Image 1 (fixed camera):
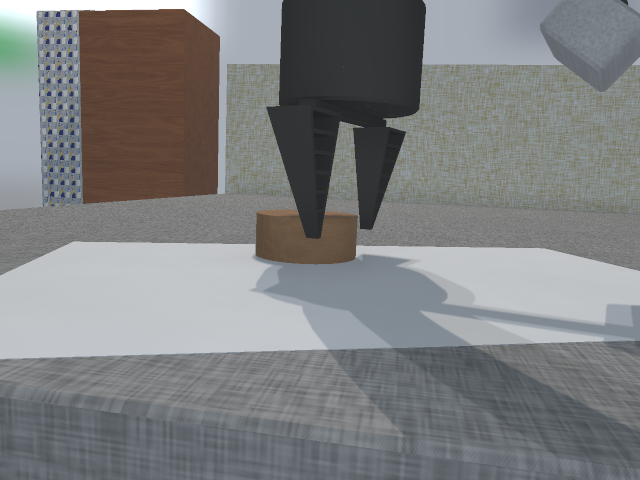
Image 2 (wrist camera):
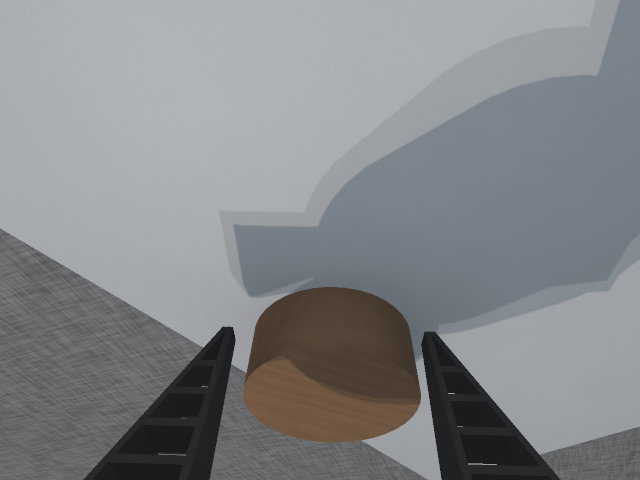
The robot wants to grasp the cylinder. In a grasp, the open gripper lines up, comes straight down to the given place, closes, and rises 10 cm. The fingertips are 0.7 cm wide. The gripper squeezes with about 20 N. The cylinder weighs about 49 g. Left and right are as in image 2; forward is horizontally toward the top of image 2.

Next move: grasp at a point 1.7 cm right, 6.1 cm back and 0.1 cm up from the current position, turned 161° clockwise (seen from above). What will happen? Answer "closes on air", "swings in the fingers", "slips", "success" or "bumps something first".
closes on air
